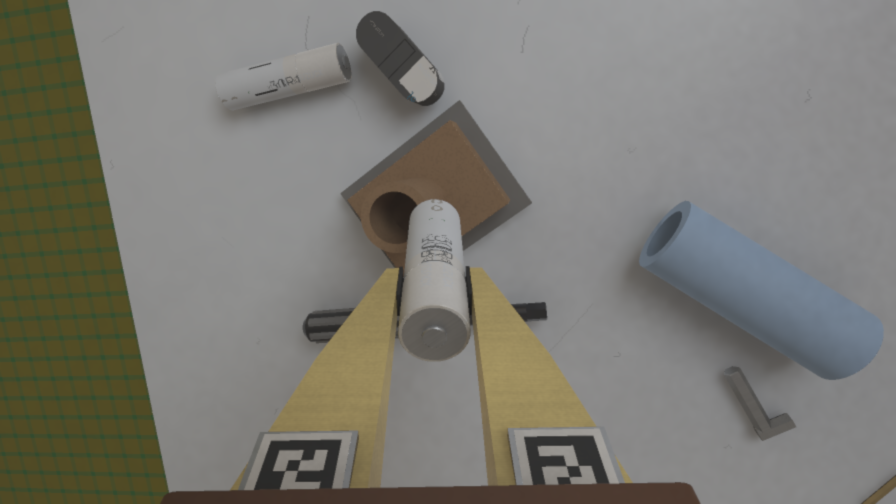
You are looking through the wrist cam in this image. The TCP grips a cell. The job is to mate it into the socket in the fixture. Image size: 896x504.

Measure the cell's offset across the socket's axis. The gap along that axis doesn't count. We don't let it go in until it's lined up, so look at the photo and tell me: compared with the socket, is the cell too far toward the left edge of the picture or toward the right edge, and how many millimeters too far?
Toward the right edge, 17 mm
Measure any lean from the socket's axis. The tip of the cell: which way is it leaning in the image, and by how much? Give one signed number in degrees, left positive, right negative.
10°
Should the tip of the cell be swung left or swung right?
It should be swung right.
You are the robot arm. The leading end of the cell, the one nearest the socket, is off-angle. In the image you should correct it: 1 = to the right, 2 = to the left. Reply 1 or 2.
1
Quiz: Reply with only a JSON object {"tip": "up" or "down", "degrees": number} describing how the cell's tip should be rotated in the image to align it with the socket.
{"tip": "down", "degrees": 18}
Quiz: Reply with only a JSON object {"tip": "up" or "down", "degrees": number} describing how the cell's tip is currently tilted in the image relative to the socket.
{"tip": "up", "degrees": 18}
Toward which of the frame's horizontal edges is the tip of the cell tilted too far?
Toward the top edge
